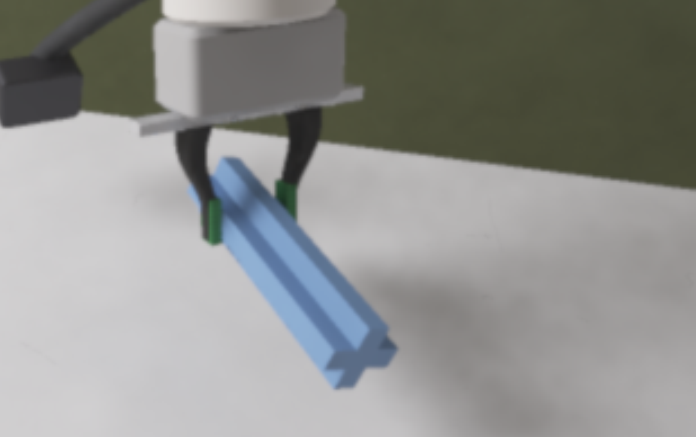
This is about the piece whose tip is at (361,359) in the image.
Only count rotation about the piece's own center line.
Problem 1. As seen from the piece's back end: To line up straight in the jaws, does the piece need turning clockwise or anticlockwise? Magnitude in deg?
clockwise, 14.8°
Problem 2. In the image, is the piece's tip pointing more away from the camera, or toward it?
toward
